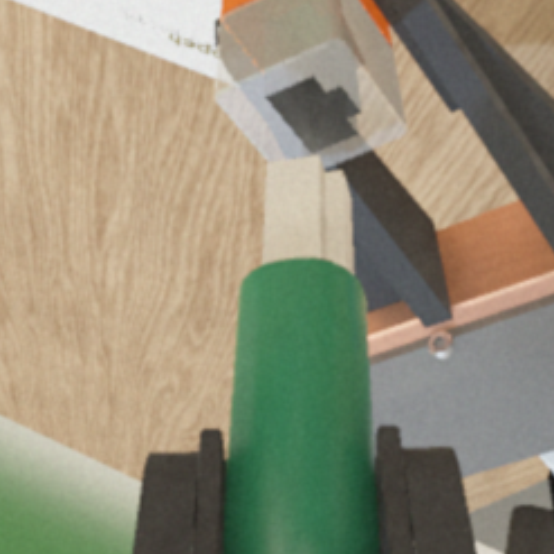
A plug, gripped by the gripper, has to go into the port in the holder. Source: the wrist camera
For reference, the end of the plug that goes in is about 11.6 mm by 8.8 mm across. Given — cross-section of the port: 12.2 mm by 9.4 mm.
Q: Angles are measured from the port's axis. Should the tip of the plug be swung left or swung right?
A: It should be swung left.
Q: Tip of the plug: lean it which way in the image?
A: Left
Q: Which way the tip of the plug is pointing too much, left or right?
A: It points too much to the right.
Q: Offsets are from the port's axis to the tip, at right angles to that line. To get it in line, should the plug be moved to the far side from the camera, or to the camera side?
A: To the camera side, 5 mm.
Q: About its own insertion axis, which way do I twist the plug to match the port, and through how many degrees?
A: Counterclockwise, through 17 degrees.
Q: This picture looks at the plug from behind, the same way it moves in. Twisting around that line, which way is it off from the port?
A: Clockwise.
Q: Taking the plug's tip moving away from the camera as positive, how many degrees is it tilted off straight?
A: -2°
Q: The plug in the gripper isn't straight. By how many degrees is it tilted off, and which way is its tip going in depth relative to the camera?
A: 2°, tip toward the camera
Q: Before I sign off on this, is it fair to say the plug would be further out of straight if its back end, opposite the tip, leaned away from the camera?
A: Yes
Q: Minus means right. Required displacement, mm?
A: -2 mm
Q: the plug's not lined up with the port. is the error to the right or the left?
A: to the left
